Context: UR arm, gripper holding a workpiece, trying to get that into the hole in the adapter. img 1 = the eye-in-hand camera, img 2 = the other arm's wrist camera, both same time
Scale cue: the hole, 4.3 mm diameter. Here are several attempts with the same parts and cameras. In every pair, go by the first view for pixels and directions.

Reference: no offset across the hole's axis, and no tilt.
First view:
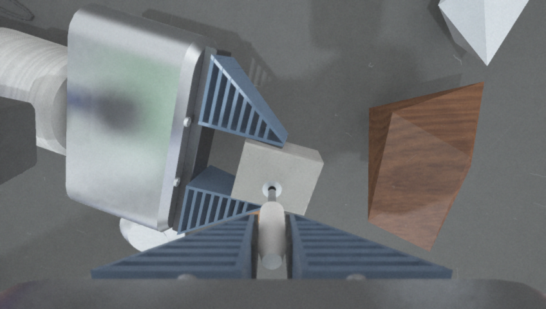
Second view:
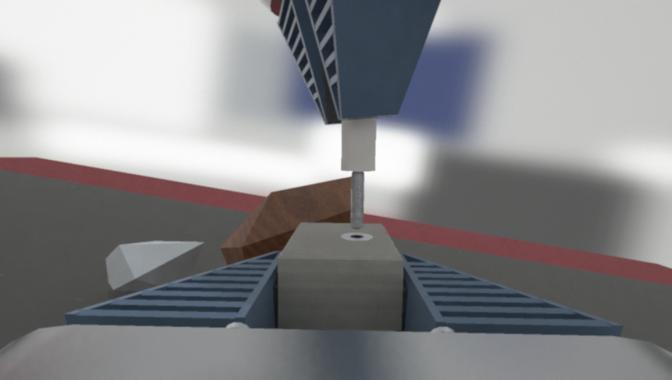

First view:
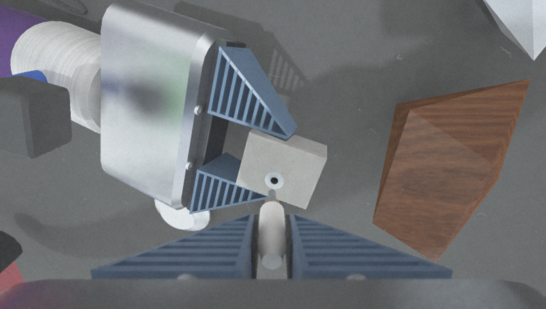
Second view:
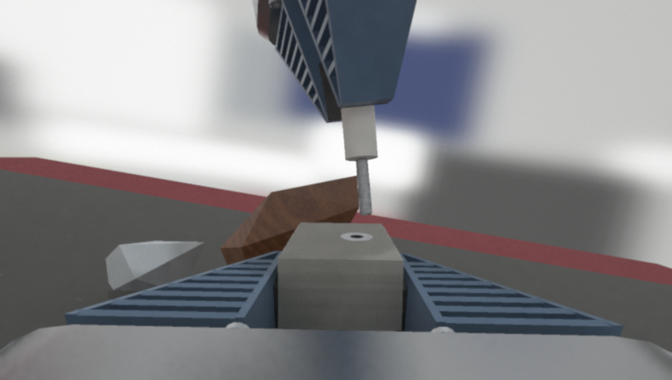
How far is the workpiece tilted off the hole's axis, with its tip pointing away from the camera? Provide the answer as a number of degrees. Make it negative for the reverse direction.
+5
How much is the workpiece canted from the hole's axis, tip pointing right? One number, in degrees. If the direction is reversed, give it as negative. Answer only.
-10
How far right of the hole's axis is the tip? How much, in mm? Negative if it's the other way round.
+1
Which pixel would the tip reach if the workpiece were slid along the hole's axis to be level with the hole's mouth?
(274, 185)
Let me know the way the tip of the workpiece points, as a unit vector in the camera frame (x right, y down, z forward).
[0.00, -0.35, 0.94]
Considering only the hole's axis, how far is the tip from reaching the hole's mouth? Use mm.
7 mm

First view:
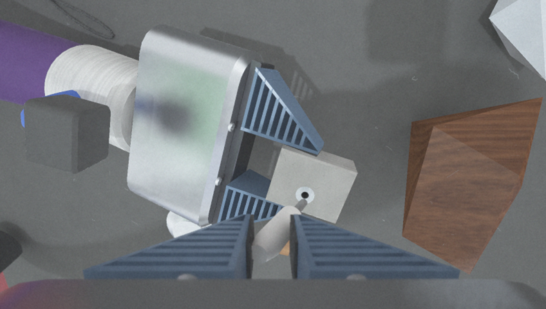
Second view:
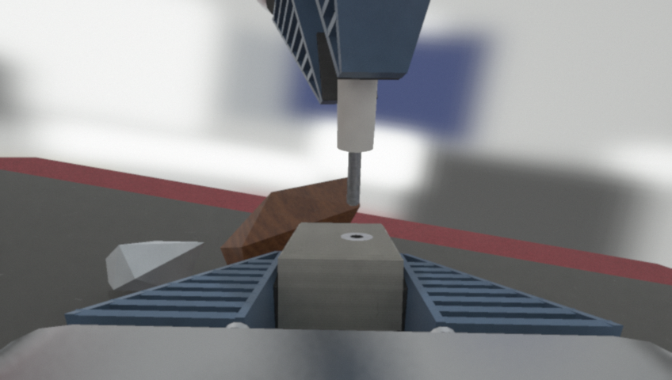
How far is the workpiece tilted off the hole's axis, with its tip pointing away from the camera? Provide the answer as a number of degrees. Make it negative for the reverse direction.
+3
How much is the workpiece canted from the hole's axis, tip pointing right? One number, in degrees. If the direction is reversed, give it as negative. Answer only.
+16
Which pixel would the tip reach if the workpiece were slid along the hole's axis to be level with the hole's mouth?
(305, 192)
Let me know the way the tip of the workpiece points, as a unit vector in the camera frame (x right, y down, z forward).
[0.43, -0.21, 0.88]
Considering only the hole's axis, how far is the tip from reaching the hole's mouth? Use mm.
10 mm

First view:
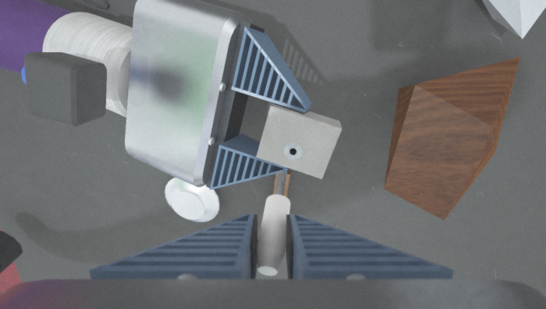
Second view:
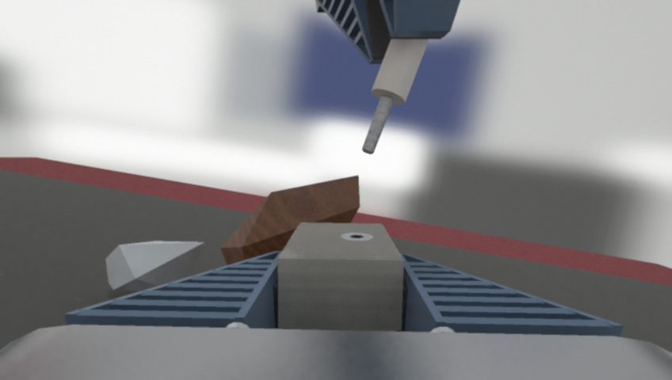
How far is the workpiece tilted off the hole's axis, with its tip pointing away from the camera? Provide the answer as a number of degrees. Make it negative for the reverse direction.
-20
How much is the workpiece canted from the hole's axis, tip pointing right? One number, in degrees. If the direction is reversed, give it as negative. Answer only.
-6
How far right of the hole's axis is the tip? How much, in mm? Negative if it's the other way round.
-2
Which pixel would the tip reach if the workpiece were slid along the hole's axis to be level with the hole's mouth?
(288, 154)
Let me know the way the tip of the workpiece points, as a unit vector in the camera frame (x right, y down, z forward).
[0.14, -0.66, 0.74]
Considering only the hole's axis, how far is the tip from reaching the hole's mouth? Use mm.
26 mm

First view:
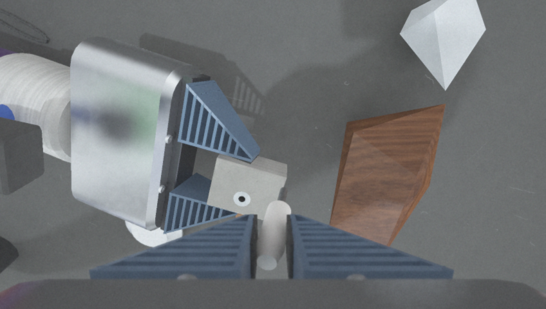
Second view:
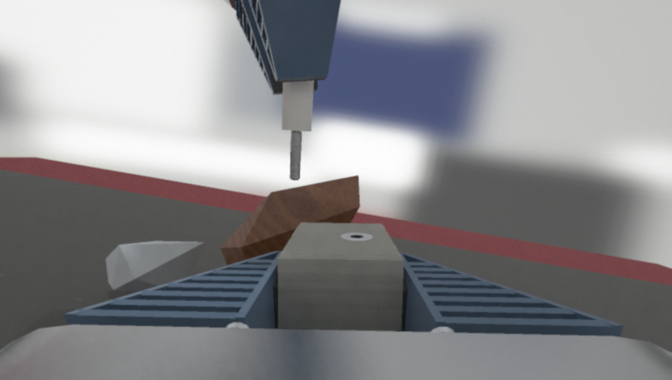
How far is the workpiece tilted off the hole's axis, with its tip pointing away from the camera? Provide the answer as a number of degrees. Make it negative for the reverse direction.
-2
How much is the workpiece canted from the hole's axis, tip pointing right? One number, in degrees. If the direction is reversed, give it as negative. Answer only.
+5
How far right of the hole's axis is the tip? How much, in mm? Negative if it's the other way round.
+21
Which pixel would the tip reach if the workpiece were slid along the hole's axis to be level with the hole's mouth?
(284, 175)
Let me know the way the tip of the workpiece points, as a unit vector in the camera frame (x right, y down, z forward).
[0.16, -0.39, 0.91]
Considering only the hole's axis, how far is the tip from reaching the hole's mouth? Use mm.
16 mm

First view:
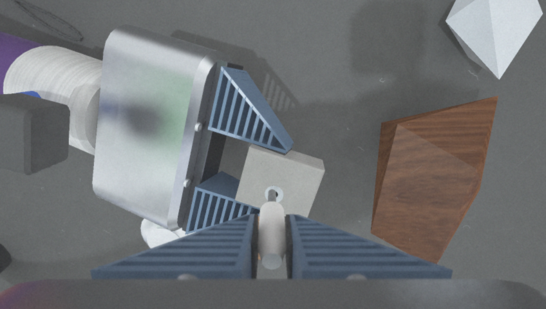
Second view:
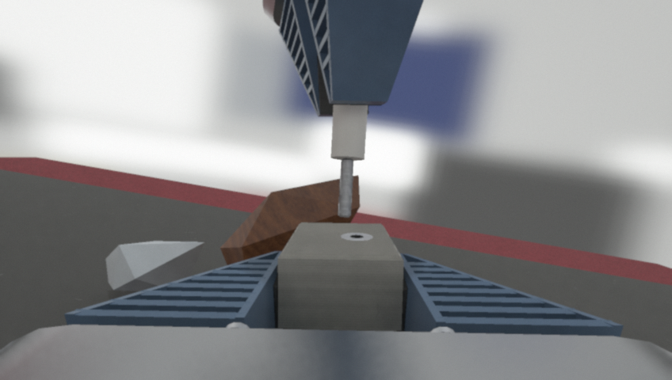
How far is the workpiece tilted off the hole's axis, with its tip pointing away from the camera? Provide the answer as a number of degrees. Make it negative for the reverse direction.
-3
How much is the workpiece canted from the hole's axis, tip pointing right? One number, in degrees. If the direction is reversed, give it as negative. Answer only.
-7
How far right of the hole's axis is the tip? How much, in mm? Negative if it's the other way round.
-1
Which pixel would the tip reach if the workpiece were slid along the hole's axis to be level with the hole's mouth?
(273, 187)
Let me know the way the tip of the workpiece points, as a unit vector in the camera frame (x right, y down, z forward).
[0.00, -0.35, 0.94]
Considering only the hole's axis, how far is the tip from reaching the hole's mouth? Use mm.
7 mm
